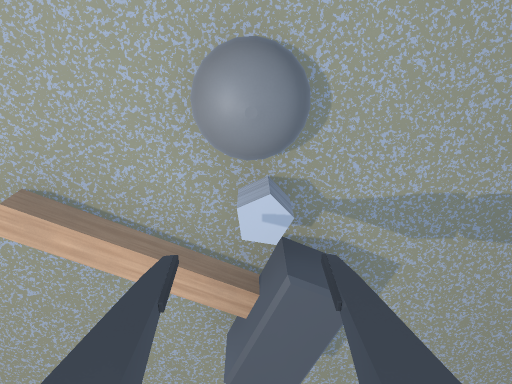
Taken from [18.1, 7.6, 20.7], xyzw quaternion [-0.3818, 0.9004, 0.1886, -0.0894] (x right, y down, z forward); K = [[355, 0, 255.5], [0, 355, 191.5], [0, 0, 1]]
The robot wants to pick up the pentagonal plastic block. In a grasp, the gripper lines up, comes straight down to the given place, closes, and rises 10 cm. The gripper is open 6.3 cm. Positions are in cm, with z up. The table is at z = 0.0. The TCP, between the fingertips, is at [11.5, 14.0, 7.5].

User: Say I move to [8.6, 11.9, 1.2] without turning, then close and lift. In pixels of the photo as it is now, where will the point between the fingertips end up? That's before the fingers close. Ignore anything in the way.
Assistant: [307, 207]

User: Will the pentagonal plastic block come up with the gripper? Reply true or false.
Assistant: false

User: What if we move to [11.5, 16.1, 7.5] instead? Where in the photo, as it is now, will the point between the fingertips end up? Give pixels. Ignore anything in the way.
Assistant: [217, 285]

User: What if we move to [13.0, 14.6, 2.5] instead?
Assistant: [223, 198]
